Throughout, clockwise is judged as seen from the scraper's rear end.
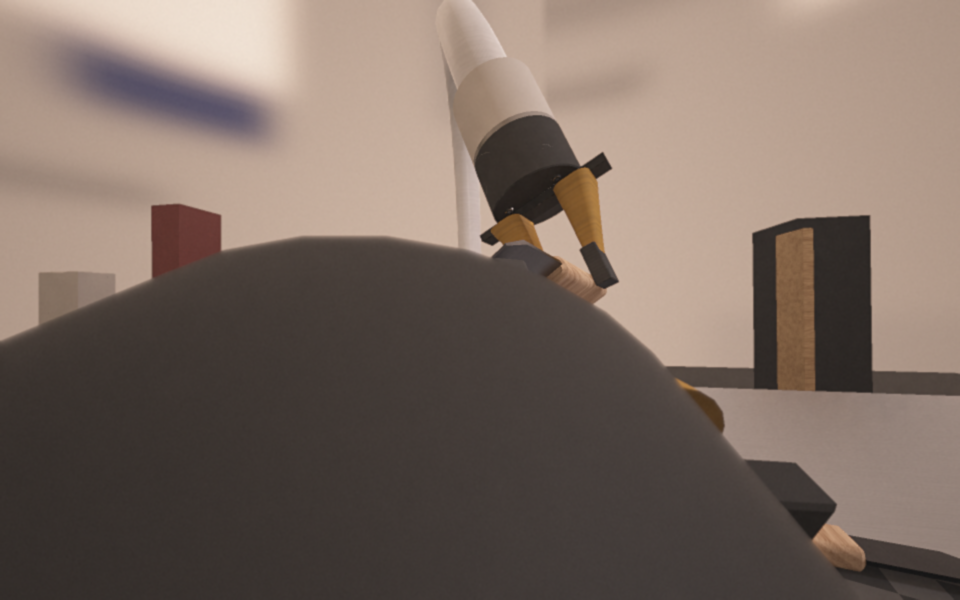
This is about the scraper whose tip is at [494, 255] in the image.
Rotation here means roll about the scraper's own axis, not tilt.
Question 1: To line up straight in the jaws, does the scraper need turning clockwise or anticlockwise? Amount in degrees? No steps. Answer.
13° anticlockwise
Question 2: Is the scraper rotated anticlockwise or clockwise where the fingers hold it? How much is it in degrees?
13° clockwise
